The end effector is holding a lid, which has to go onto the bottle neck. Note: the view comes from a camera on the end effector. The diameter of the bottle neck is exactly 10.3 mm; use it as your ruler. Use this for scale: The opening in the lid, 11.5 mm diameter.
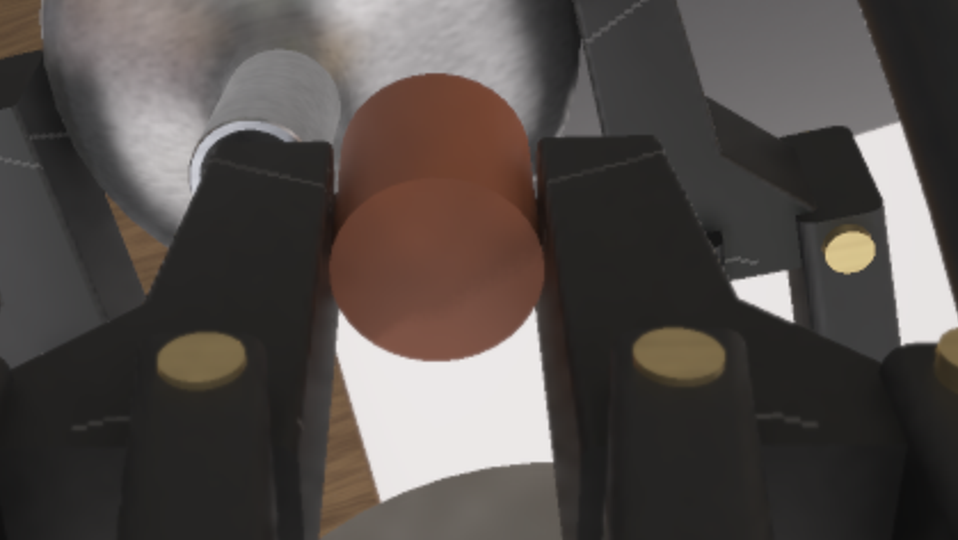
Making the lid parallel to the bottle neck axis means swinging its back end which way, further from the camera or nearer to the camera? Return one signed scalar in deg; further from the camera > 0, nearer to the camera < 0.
-4.6
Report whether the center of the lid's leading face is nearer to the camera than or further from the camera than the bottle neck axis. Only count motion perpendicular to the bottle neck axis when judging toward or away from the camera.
nearer
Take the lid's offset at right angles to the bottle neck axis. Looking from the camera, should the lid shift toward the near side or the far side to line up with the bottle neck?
Far side
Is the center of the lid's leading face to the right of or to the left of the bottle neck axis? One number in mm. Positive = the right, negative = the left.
13.1
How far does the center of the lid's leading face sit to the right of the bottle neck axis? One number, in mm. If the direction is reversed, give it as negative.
13.1
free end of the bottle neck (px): (252, 180)
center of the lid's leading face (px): (434, 158)
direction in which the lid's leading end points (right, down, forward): [0.06, -0.50, 0.87]
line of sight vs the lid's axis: 26.9°
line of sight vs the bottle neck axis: 23.9°
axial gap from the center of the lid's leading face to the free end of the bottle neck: 1.4 mm
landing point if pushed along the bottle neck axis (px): (435, 151)
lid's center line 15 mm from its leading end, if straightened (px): (424, 239)
